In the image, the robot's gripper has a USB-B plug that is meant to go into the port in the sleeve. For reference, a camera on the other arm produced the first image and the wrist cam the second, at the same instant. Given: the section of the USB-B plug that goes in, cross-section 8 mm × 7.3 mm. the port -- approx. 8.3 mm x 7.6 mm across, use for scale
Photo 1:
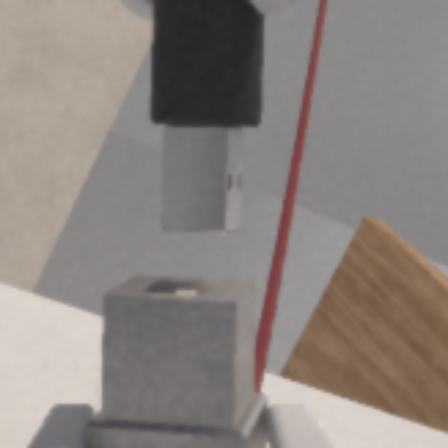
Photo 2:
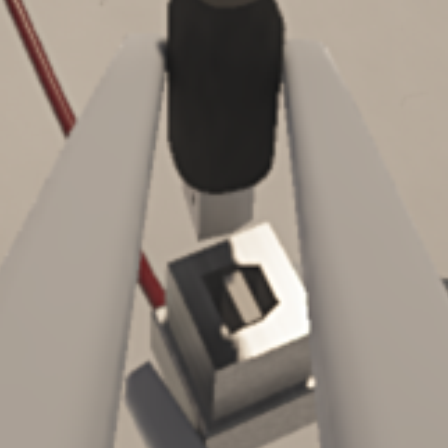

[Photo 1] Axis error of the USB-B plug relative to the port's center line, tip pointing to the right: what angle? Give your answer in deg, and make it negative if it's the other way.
0
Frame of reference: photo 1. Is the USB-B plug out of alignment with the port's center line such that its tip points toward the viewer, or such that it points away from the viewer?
Toward
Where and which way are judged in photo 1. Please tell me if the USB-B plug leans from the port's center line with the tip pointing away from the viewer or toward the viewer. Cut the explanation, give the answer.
Toward
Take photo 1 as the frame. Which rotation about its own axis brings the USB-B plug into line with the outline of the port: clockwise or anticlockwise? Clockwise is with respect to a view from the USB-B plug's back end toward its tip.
Anticlockwise
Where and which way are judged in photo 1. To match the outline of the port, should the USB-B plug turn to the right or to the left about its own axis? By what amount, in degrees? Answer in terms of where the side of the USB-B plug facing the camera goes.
Right, 9°
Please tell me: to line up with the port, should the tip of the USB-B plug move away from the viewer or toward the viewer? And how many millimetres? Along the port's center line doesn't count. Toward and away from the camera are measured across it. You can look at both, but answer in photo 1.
Toward, 8.6 mm
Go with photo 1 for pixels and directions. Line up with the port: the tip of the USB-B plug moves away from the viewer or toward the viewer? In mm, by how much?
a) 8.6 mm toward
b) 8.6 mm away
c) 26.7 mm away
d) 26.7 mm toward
a
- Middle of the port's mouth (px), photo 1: x=183, y=287
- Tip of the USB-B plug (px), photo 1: x=202, y=230
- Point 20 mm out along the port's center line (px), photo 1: x=186, y=102
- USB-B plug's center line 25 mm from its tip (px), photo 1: x=209, y=11
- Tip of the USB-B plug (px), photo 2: x=218, y=208
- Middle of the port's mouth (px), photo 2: x=242, y=293
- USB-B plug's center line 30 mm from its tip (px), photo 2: x=224, y=47
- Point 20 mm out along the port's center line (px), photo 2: x=251, y=202
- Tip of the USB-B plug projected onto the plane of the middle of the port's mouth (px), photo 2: x=216, y=231
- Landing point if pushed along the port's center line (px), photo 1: x=202, y=276
